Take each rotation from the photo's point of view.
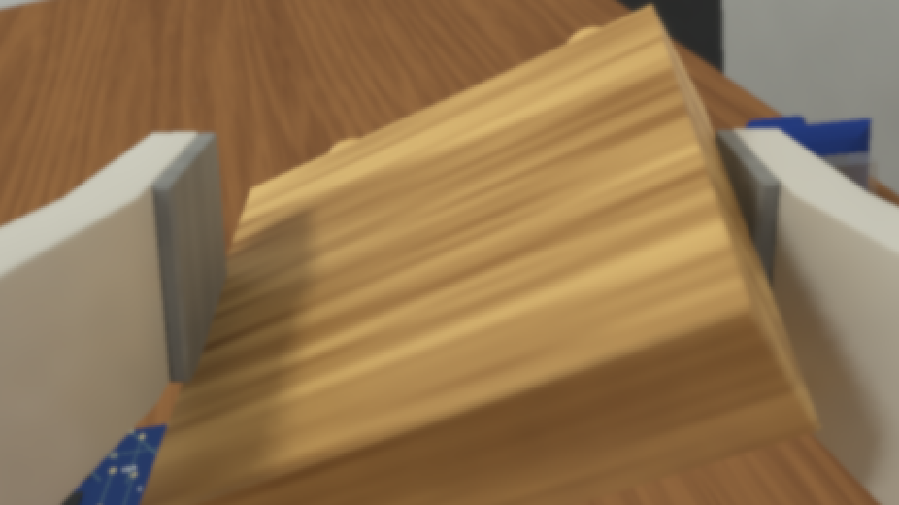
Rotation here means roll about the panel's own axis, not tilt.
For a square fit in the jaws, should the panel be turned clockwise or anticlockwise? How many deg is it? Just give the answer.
Clockwise, 29°
